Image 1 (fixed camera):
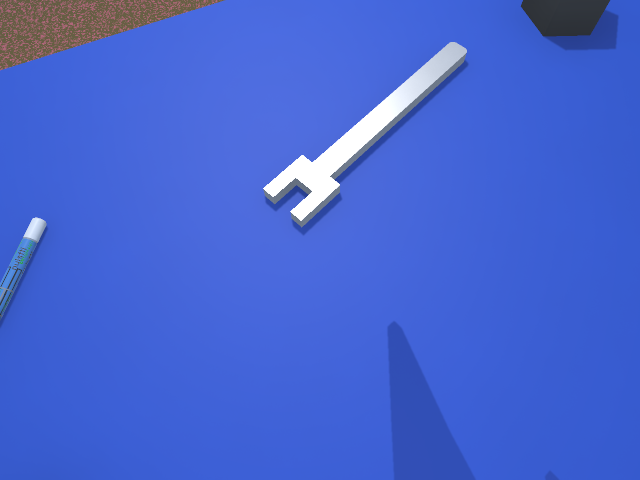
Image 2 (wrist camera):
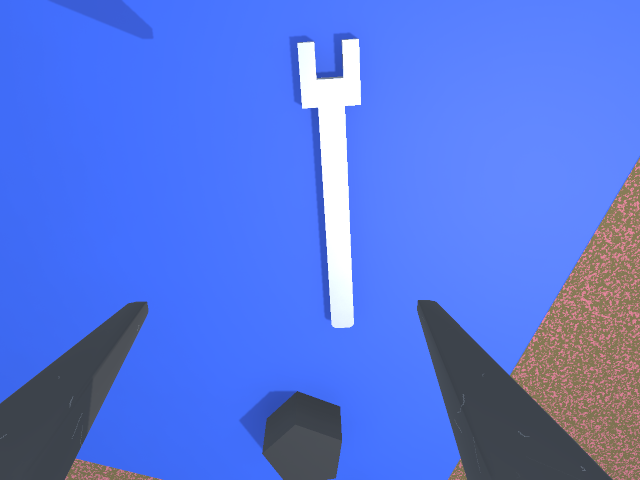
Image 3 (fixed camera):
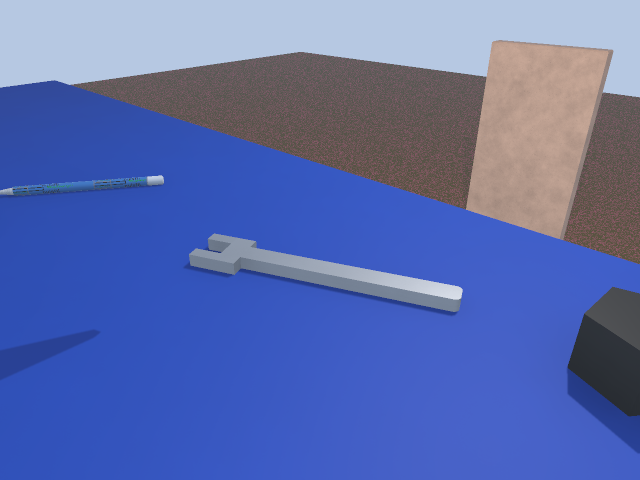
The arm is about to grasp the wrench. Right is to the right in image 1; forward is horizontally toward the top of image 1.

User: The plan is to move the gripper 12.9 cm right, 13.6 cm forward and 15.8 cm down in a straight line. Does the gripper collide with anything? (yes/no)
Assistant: no
